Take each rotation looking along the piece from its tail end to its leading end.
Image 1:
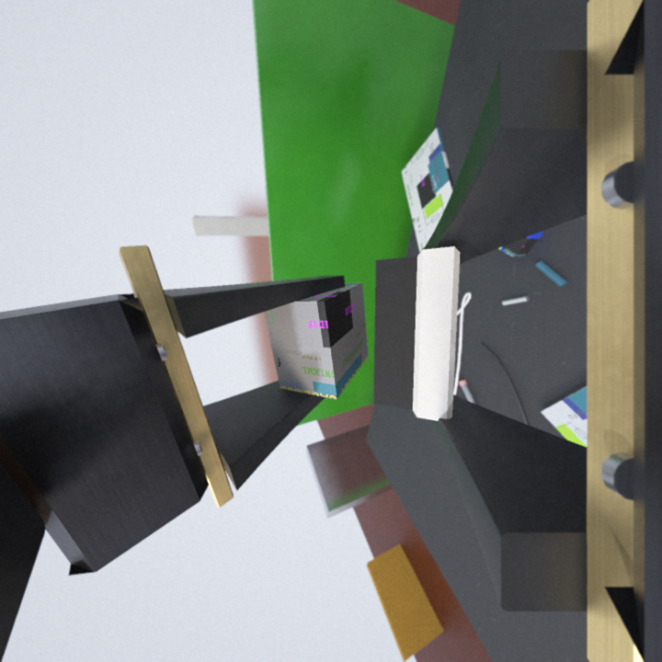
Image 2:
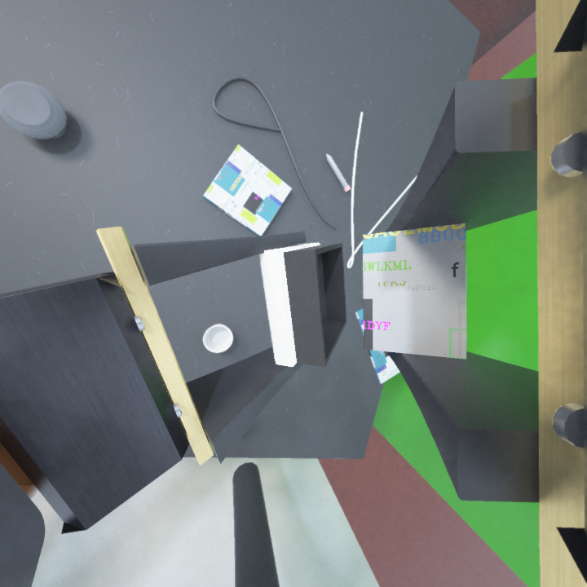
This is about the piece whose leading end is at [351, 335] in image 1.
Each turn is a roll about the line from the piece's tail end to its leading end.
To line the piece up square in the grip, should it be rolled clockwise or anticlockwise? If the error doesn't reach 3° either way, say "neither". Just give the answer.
neither
